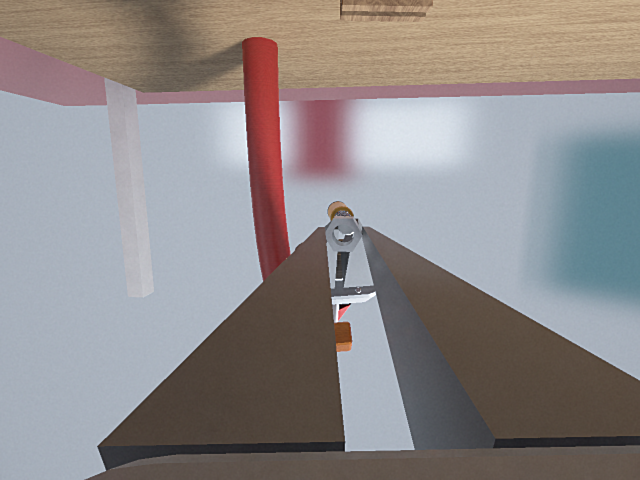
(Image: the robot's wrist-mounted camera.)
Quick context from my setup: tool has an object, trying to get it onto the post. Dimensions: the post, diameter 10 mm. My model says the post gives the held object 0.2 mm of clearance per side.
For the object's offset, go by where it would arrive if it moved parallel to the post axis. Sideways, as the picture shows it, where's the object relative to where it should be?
Too far left

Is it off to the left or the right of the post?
left

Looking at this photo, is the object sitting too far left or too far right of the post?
It's sitting too far left.

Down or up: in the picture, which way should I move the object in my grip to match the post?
up

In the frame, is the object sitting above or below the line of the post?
Below

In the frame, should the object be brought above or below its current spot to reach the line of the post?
Above

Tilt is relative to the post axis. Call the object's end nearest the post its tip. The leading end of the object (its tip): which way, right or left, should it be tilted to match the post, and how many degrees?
Left, 9°

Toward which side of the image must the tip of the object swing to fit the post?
Left
